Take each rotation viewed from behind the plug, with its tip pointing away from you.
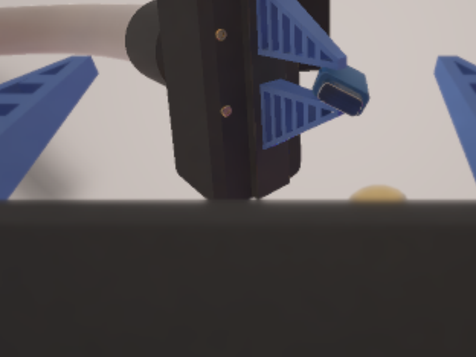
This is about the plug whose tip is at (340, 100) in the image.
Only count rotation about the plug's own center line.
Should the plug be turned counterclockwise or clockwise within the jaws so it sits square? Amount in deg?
27° clockwise
